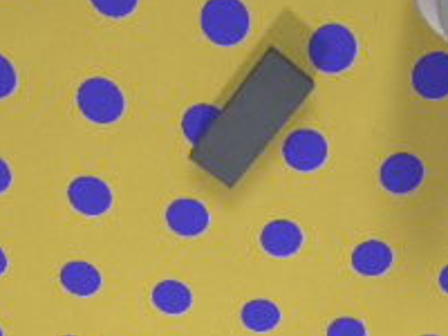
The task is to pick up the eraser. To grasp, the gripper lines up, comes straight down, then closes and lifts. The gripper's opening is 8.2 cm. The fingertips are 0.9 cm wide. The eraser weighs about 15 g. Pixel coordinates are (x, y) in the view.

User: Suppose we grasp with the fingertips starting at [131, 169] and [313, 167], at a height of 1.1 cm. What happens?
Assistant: It slips out as the fingers close.
